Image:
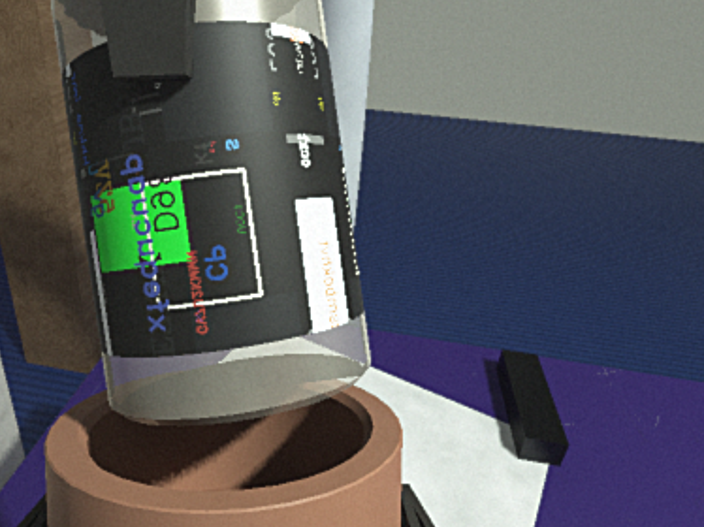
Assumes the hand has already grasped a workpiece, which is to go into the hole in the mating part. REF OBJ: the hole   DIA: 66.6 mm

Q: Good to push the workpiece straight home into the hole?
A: Not yet. Tilt the workpiece's tail end 8° right and 5° towards the camera, pivoting on its leading end. Move the workpiece 4 mm left and 3 mm towards the camera. Then push it straight in.

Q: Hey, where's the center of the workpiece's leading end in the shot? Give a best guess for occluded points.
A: [243, 382]

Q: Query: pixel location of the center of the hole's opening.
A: [228, 416]

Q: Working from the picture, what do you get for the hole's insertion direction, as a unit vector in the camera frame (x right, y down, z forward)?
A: [0.00, 1.00, 0.09]

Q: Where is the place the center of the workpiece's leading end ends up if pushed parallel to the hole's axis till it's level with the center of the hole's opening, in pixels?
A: [243, 411]
